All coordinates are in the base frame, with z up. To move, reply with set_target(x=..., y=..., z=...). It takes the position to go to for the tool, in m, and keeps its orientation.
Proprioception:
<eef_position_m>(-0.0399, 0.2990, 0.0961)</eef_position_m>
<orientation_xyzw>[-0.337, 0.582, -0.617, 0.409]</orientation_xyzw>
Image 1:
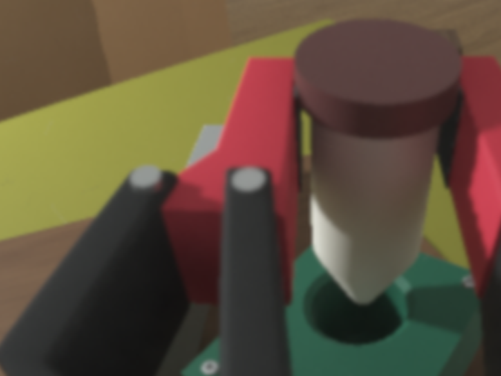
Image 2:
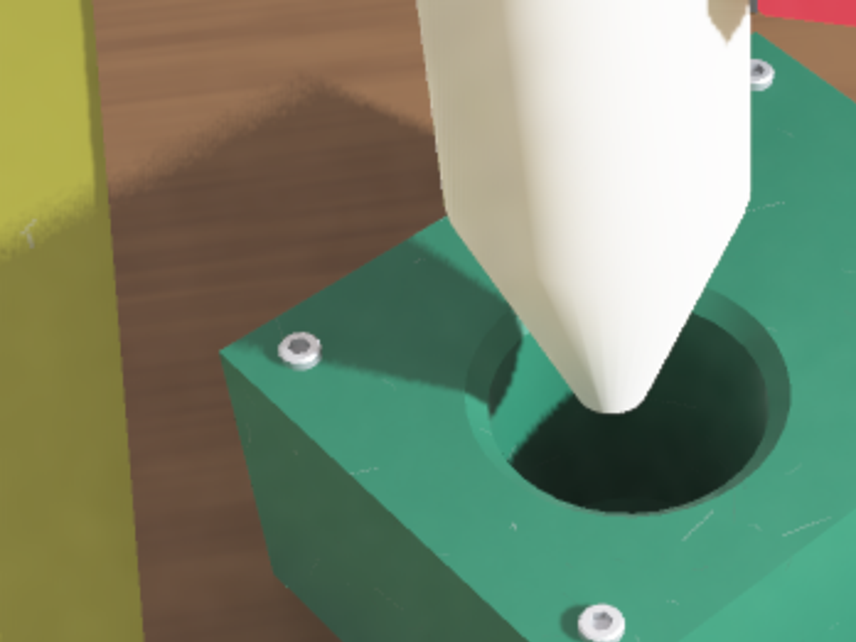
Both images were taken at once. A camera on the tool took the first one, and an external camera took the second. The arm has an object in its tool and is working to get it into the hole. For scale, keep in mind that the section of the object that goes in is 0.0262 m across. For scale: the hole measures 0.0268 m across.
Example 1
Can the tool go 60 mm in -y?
set_target(x=-0.0399, y=0.2390, z=0.0961)
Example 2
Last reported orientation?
[-0.337, 0.582, -0.617, 0.409]
